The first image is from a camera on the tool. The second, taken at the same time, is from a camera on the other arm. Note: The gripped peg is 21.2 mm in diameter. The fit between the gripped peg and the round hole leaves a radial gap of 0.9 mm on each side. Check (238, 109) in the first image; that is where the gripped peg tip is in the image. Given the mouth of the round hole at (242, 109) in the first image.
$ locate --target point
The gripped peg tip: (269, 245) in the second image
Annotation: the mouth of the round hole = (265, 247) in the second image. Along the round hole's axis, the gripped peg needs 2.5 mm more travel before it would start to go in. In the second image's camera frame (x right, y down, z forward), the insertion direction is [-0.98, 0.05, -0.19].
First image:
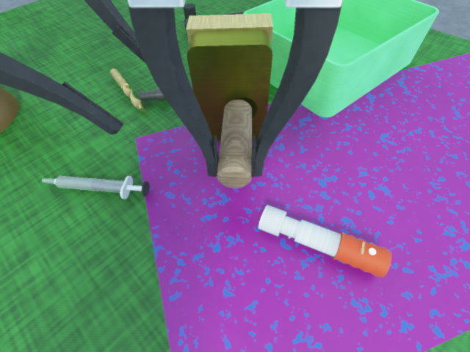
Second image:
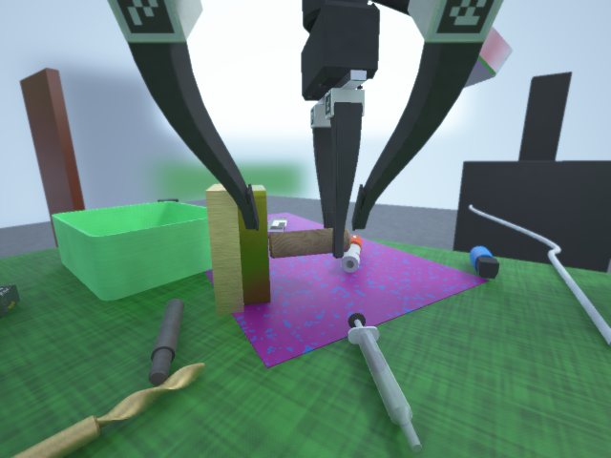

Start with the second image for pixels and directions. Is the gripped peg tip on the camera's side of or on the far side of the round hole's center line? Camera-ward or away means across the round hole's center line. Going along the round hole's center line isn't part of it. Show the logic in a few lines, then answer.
The second image: tip at (269, 245), round hole at (265, 247)
The first image: tip at (238, 109), round hole at (242, 109)
Let g be the gap along the axis, d the offset away from the second image's camera, and s the offset downward in the second image
s ≈ -1.1 mm
In the second image it looks 2.7 mm out along the axis: 1.0 g - 0.05 d = 2.7
In the first image it looks -3.4 mm across the axis (right is positive): 0.95 d - 0.31 s = -3.4
Solving: g = 2.5 mm, d = -3.9 mm
=> camera's side
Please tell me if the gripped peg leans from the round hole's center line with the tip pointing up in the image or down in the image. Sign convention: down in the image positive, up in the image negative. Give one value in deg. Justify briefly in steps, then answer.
Tip at (269, 245)
50 mm back along its center line: (328, 240)
If it were straight, that would be at (327, 242)
The difference has a component of 1.1 px up in the image
At about 1.18 px/mm, that's 1.1 / 1.18 = 0.9 mm
Its rear end leans asin(0.9 / 50) = 1° that way, so its tip points down in the image
=> 1
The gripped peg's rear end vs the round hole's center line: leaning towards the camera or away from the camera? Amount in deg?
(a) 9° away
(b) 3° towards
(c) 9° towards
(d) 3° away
b
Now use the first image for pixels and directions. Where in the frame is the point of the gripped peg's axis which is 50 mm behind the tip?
(235, 159)
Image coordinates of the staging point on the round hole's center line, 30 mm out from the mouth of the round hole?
(243, 137)
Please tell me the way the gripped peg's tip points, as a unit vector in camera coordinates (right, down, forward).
[0.04, -0.80, 0.60]
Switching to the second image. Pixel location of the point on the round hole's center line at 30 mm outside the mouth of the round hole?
(301, 244)
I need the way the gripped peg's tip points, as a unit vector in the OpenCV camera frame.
[-0.99, 0.08, -0.14]
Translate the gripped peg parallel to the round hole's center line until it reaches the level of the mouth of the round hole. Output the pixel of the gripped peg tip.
(266, 246)
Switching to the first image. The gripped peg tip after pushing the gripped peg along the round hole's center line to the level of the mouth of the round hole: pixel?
(238, 107)
